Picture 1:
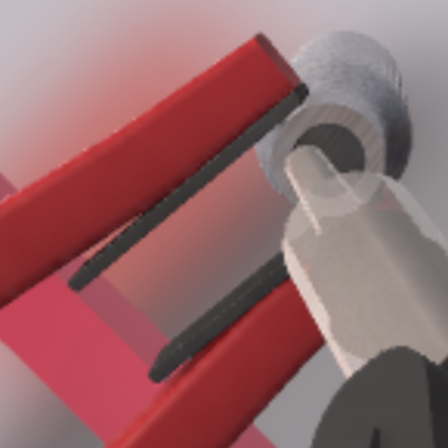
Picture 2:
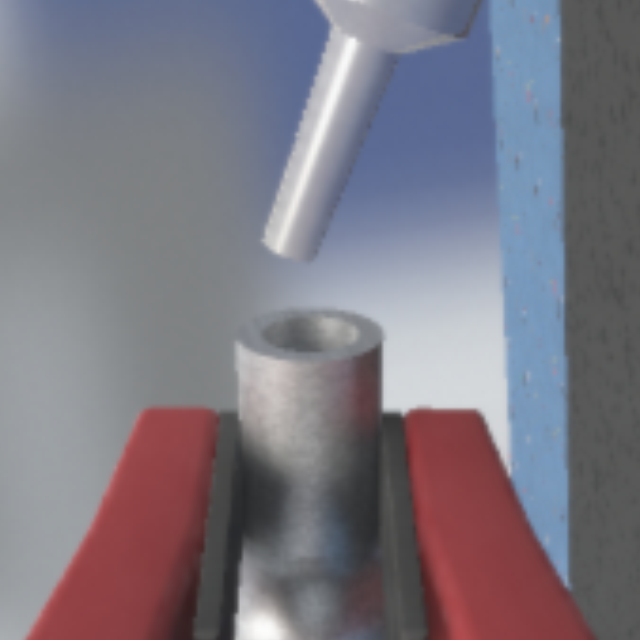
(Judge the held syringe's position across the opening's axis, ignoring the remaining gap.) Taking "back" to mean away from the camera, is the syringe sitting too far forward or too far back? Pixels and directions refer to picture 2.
too far forward
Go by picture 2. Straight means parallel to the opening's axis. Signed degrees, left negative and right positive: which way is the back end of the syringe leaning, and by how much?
+21°
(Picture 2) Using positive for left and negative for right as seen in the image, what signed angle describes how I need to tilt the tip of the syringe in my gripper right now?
-21°
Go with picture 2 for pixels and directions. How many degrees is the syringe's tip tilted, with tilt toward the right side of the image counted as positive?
-21°
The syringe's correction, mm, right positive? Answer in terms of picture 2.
1.8 mm
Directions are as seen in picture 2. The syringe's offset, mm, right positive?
-1.8 mm
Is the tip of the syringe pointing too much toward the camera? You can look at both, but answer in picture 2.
Yes
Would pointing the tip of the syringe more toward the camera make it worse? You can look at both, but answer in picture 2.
Yes
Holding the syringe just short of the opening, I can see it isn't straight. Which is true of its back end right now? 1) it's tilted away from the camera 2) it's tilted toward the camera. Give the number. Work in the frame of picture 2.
1
